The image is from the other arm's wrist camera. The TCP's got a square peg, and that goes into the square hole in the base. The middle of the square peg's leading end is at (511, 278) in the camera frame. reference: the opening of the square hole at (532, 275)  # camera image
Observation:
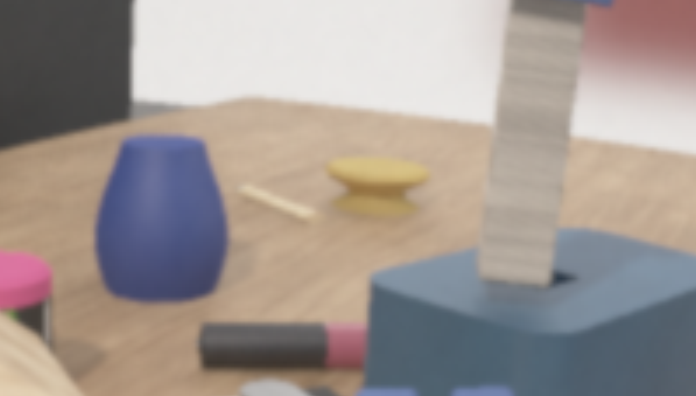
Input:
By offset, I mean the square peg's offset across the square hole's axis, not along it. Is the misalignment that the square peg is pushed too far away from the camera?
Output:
No
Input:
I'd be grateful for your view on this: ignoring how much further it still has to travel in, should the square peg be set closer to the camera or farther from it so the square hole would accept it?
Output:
farther
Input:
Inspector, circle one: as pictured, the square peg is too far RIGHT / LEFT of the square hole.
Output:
Left
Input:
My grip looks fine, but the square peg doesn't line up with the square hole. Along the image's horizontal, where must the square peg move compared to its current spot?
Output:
To the right of it.
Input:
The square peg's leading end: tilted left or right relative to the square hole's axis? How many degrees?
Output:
2° left
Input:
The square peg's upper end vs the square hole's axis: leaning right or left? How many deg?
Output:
2° right
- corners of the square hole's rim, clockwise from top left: (480, 272), (523, 261), (582, 278), (541, 290)
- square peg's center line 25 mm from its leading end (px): (526, 164)
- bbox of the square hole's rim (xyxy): [480, 261, 582, 290]
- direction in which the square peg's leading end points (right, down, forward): [-0.11, 0.95, 0.30]
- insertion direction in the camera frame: [-0.08, 0.94, 0.34]
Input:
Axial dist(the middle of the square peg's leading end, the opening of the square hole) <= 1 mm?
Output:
no
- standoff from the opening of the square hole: 4.7 mm
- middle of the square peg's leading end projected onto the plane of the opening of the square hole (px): (508, 299)
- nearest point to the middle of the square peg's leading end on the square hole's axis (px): (534, 255)
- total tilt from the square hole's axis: 3°
